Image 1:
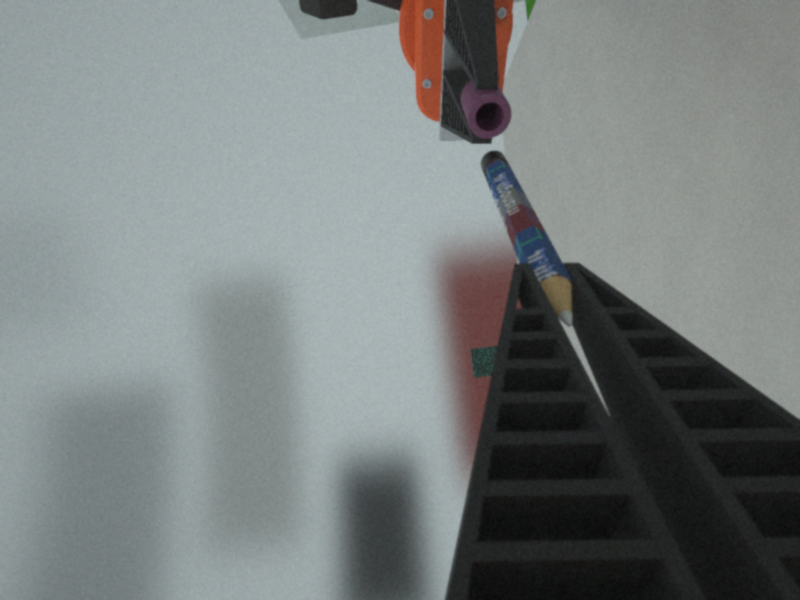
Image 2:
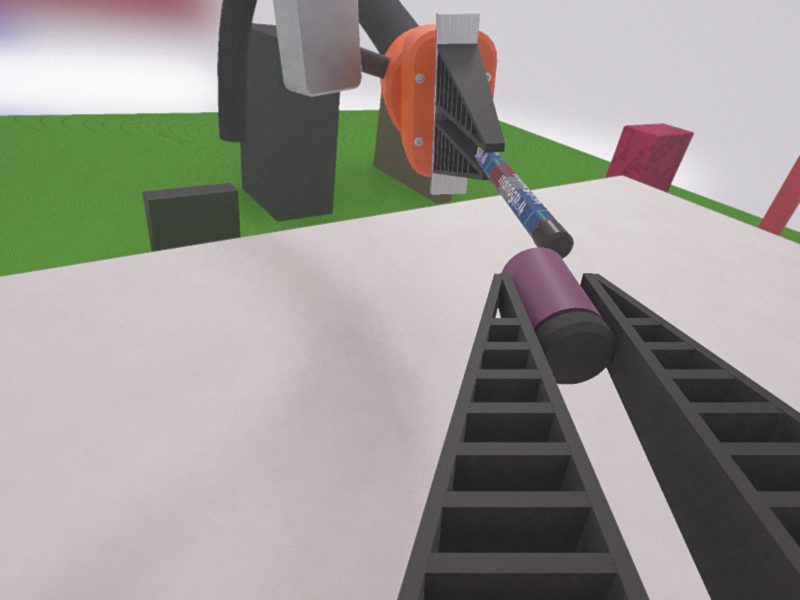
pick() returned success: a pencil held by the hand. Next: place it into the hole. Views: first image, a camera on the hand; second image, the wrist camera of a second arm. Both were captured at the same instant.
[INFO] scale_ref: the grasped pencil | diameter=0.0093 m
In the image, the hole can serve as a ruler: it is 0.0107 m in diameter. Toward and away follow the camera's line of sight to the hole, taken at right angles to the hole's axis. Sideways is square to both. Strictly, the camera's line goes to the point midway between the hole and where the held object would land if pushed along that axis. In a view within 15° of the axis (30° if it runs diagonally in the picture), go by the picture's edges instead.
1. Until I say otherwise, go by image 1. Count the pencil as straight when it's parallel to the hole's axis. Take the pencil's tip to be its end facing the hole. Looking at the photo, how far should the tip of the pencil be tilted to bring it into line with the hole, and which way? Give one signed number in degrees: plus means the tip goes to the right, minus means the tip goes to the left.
2°
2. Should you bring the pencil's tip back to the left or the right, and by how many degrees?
The right, 2°
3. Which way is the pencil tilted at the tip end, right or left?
Left
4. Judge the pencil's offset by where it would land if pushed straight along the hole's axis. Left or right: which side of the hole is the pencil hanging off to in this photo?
left
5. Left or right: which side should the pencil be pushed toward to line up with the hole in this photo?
right
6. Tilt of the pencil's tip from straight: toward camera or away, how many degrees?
Away, 2°
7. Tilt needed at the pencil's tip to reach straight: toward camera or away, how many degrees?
Toward, 2°
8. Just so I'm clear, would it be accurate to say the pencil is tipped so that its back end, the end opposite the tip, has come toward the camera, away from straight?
Yes
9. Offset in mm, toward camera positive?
-10.6 mm
